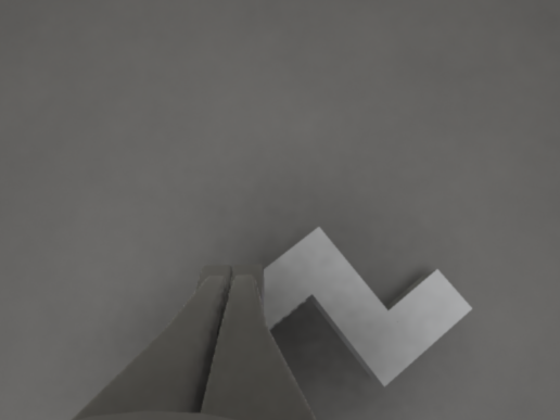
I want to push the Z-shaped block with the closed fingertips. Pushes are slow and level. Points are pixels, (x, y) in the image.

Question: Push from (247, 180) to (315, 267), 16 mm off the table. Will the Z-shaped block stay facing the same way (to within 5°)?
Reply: Yes
